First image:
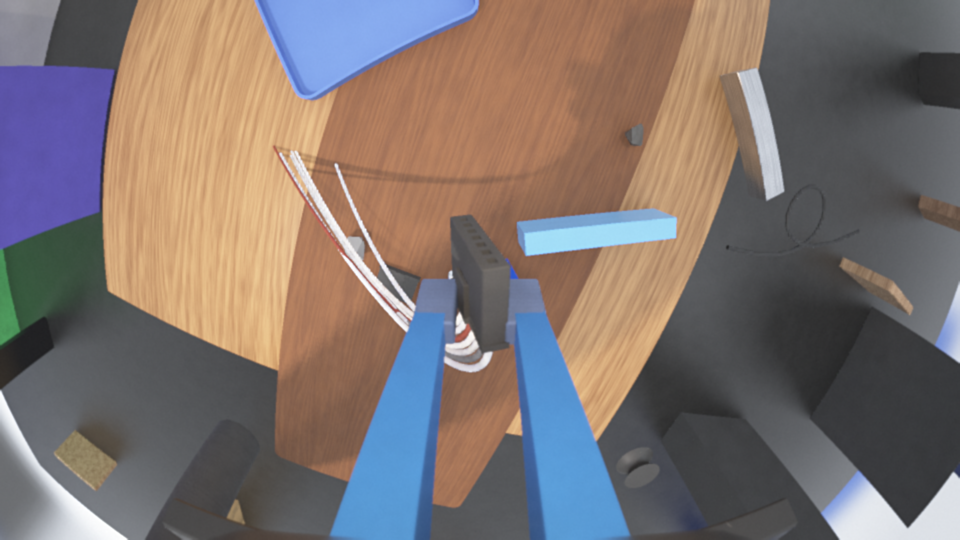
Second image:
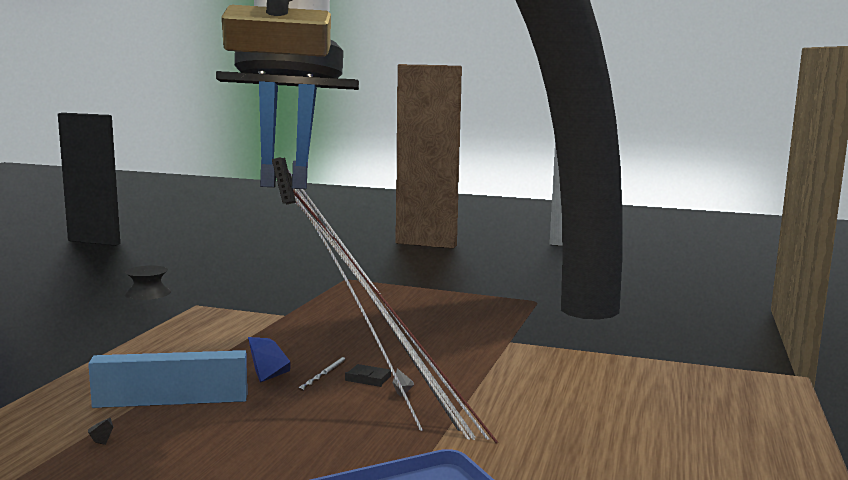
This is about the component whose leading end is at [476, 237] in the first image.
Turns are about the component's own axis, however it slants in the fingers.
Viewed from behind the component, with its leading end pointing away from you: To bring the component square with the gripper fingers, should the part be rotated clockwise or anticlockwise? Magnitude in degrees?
anticlockwise, 16.6°

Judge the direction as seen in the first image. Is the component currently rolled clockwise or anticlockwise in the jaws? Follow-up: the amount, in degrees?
anticlockwise, 16.6°

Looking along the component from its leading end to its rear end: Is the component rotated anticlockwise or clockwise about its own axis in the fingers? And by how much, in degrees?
anticlockwise, 16.6°

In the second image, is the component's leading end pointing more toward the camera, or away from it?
toward

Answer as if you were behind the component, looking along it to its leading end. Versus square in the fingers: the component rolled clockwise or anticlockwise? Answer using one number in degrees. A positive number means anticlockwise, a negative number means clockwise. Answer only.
-16.6
